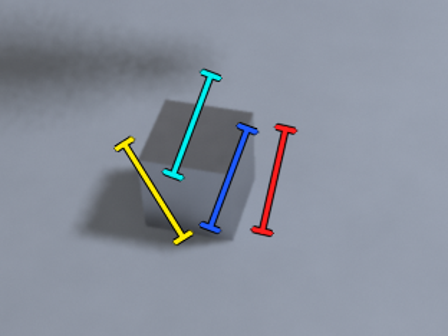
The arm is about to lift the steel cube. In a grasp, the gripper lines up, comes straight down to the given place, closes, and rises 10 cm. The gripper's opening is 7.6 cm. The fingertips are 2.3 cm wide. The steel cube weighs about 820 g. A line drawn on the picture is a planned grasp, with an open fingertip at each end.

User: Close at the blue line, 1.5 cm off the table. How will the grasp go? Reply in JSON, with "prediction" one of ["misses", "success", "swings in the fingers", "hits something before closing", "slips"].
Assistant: {"prediction": "success"}
